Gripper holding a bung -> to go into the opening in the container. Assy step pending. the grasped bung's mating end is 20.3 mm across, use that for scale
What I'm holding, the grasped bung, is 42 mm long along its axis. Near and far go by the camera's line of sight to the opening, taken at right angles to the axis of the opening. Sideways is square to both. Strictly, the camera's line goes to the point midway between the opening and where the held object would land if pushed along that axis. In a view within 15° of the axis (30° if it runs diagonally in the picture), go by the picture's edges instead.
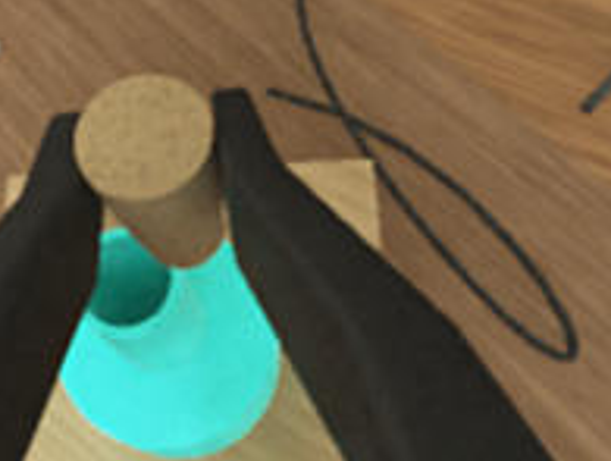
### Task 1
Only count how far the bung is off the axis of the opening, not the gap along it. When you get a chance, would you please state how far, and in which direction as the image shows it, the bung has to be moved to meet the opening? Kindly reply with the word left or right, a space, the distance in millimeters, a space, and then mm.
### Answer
left 16.0 mm
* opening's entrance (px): [125, 280]
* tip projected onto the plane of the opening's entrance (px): [194, 254]
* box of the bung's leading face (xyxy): [144, 192, 224, 269]
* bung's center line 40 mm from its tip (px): [144, 140]
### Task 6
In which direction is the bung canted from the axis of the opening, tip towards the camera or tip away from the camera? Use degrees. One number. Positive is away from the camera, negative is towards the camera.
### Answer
-1
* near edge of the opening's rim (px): [147, 321]
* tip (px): [184, 230]
